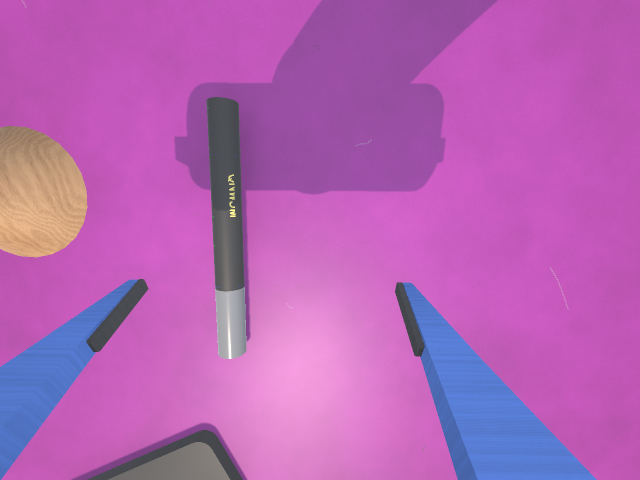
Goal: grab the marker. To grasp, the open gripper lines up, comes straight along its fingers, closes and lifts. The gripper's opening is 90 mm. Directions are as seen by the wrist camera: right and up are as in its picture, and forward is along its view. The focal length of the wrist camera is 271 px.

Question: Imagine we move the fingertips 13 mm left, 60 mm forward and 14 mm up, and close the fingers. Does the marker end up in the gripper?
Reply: Yes.

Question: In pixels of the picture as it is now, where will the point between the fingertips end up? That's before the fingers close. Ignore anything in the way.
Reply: (266, 243)

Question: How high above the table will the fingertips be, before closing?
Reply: 3 mm
